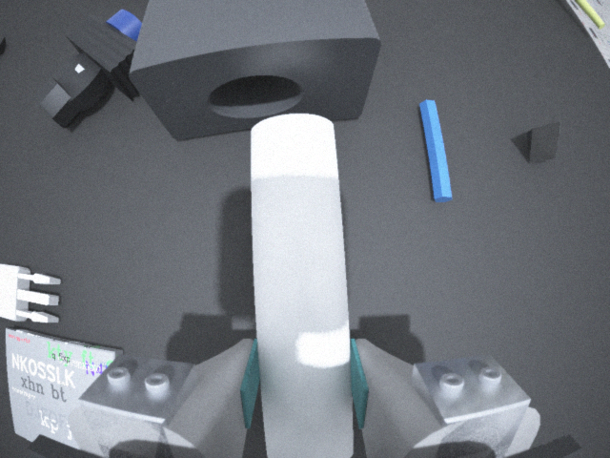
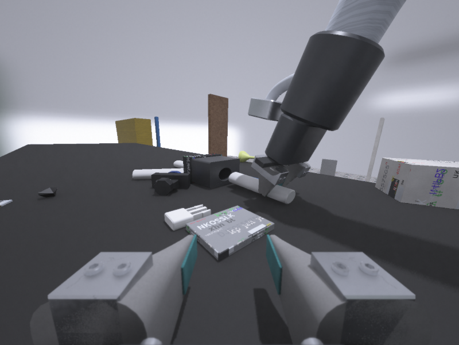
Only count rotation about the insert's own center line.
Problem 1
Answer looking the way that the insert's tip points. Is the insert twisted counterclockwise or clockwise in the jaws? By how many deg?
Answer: counterclockwise, 4°
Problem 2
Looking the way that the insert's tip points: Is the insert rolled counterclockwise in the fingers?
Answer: yes
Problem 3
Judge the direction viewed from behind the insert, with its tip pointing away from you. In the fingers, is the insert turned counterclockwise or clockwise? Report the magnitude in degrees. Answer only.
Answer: counterclockwise, 4°
